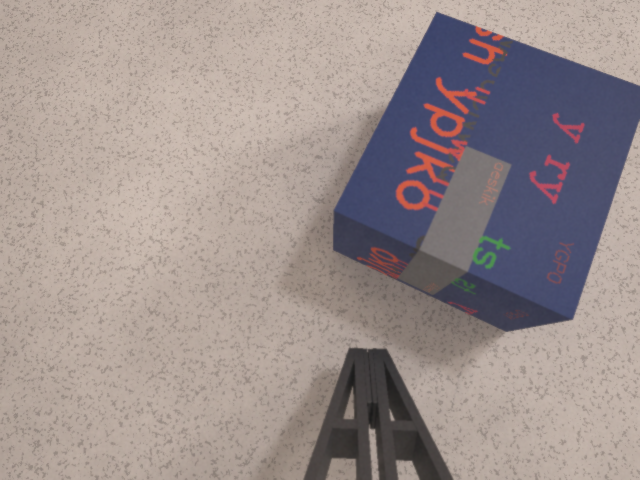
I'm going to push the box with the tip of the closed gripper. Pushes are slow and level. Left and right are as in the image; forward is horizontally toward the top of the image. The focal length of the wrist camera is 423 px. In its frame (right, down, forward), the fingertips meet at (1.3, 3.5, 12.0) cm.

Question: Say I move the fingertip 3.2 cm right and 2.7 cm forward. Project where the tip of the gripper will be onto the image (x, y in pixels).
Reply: (472, 268)

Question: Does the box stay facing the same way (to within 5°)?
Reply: No

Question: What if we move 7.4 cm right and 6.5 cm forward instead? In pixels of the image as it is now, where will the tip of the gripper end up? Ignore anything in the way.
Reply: (590, 153)

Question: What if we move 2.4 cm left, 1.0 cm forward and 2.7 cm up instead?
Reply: (272, 315)

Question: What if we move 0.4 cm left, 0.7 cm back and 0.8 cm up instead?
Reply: (353, 390)

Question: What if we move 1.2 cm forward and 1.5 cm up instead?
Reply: (369, 313)

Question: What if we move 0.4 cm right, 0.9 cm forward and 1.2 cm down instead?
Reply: (375, 332)
